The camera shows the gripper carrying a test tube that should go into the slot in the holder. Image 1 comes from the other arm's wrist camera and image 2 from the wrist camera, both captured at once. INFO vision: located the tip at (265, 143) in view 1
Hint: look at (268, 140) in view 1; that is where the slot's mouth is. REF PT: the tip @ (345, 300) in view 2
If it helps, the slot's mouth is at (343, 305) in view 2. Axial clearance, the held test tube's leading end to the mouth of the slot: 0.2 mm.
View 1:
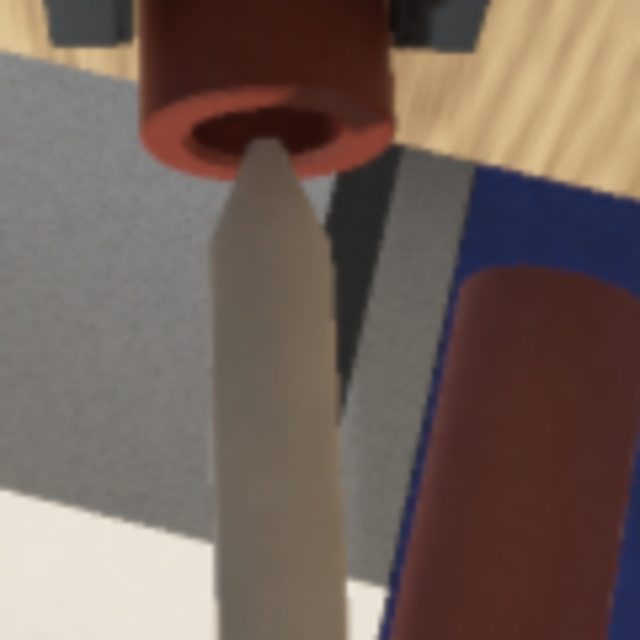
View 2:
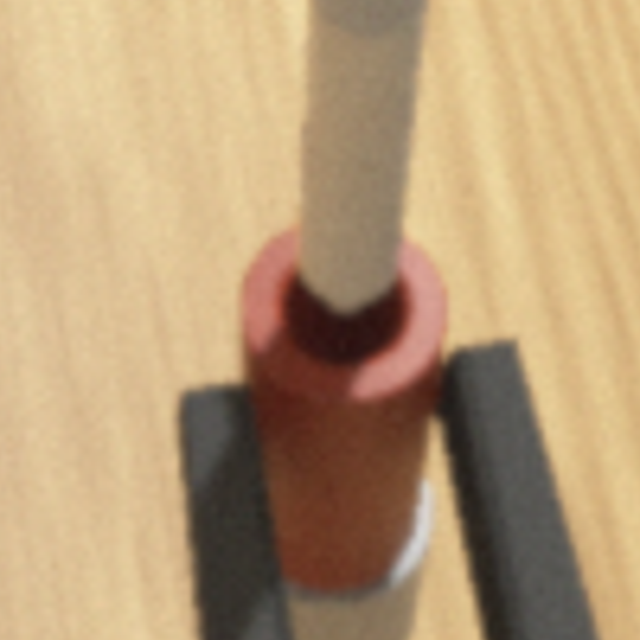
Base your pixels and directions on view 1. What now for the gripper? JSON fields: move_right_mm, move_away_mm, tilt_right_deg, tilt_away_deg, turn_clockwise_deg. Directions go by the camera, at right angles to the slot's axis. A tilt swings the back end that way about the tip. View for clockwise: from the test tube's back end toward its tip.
{"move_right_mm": 0.2, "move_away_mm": -0.4, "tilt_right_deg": 0, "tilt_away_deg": 0, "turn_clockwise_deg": 0}
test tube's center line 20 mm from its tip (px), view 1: (274, 398)
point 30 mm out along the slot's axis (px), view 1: (282, 533)
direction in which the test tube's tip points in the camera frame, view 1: [-0.01, -0.92, 0.38]
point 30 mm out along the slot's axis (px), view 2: (356, 137)
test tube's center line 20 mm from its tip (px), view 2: (353, 191)
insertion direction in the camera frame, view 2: [0.01, 0.60, 0.80]
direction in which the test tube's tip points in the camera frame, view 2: [0.01, 0.60, 0.80]
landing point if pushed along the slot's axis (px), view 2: (345, 301)
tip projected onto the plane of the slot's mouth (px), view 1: (264, 141)
